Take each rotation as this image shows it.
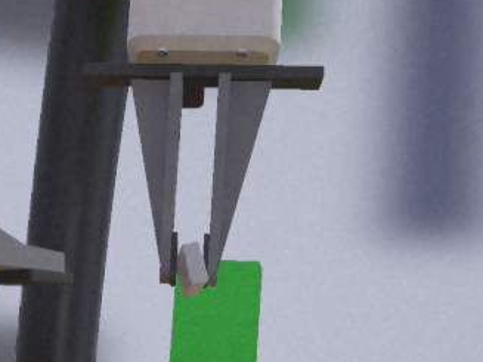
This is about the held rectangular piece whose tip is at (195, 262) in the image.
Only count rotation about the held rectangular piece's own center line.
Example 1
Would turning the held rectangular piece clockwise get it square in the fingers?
yes
